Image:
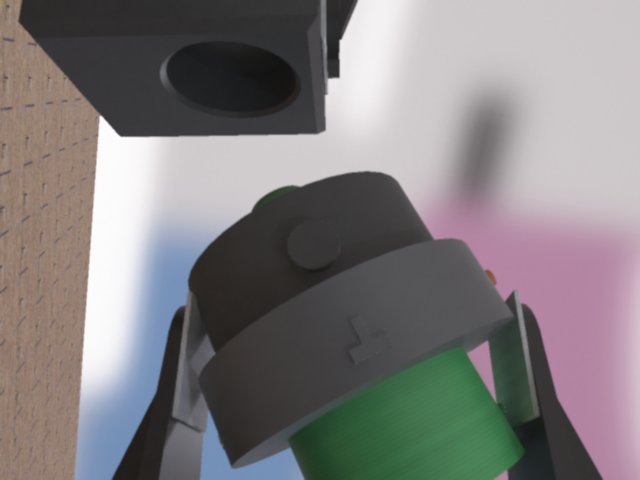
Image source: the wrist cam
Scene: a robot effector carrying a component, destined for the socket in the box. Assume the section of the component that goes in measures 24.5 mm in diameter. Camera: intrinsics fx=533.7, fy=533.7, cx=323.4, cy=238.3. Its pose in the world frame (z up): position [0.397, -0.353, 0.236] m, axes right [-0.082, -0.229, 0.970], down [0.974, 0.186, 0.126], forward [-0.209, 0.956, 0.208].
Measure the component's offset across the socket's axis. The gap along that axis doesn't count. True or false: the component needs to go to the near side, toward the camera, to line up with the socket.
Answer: True
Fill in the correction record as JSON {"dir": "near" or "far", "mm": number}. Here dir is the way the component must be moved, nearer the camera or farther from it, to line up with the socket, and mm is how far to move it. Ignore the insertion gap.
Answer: {"dir": "near", "mm": 14.6}
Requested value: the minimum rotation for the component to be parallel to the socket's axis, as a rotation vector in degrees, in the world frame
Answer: [1, 24, 13]
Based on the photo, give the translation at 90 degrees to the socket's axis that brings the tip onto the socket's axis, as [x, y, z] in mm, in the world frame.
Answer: [-0.4, -13.6, -11.7]
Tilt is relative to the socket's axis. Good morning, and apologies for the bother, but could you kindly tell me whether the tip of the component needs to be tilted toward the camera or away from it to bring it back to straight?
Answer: Toward
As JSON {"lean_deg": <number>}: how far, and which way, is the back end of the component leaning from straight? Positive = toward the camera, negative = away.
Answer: {"lean_deg": 11.3}
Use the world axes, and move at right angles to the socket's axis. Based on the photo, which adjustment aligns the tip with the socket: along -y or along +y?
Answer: -y
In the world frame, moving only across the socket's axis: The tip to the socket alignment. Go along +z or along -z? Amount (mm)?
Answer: -z, 11.7 mm
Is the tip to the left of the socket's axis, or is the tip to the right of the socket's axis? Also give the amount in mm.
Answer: Right, 10.4 mm
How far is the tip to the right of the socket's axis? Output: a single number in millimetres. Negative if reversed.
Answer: 10.4
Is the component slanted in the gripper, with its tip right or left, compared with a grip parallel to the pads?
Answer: Left
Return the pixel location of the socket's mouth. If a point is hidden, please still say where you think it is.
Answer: (232, 84)
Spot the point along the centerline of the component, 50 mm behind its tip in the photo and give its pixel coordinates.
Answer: (389, 419)
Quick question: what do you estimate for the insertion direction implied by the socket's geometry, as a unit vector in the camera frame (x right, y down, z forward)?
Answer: [0.00, -0.96, 0.27]
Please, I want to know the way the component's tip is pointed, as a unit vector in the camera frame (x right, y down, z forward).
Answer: [-0.44, -0.82, 0.36]
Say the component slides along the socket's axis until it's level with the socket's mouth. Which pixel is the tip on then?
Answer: (279, 123)
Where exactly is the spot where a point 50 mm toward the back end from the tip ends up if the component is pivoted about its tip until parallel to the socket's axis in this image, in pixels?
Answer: (272, 448)
